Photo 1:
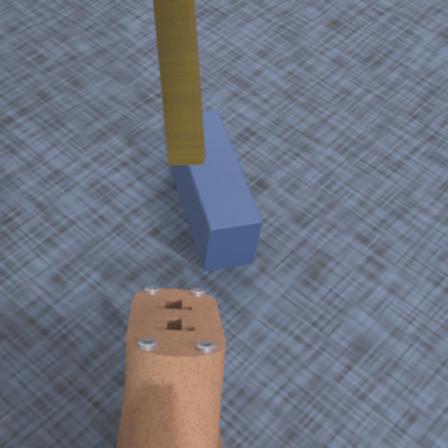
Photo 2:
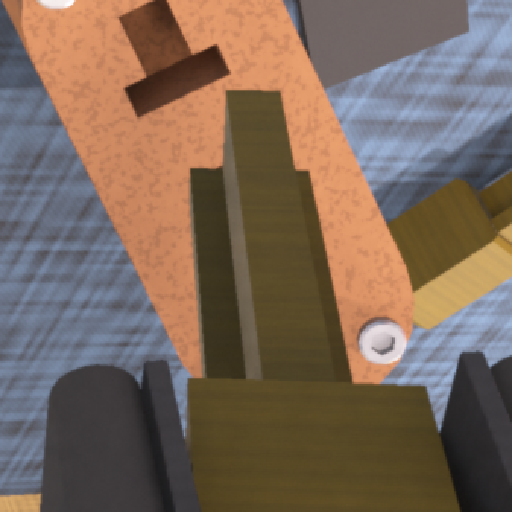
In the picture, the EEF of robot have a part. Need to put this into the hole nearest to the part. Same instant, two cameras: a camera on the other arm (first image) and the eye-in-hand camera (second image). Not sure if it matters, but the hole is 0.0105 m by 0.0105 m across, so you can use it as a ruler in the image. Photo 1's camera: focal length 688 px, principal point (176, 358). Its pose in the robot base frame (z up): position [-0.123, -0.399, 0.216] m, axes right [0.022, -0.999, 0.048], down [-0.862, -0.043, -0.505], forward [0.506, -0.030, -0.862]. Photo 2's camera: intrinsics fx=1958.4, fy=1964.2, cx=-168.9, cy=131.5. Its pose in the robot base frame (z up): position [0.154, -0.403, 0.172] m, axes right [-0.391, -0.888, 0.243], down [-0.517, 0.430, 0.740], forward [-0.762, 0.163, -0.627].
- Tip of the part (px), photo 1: (191, 161)
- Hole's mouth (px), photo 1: (173, 303)
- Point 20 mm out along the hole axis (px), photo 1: (177, 236)
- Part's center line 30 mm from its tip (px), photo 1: (182, 41)
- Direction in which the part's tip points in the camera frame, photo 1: [0.09, 0.89, 0.45]
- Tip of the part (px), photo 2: (250, 144)
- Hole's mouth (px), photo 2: (162, 51)
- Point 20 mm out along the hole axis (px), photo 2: (186, 98)
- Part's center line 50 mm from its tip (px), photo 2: (301, 492)
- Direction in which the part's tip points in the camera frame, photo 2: [0.13, -0.40, 0.91]
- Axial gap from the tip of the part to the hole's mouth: 40.8 mm
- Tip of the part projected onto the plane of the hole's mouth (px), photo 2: (189, 39)
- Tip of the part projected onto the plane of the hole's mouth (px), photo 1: (183, 304)
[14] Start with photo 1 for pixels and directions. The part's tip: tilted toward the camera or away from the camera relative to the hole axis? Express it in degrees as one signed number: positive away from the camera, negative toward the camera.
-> 6
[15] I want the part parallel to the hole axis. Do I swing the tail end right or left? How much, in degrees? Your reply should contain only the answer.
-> Right, 8°
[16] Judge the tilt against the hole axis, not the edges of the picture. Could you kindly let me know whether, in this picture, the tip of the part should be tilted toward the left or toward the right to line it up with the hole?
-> The tip should be tilted toward the left.
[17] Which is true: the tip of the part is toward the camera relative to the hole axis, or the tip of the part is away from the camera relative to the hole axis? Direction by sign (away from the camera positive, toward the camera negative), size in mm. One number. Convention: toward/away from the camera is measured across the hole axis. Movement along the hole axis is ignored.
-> -0.1
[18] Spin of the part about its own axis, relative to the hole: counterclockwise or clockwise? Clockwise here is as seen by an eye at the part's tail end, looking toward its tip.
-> Clockwise
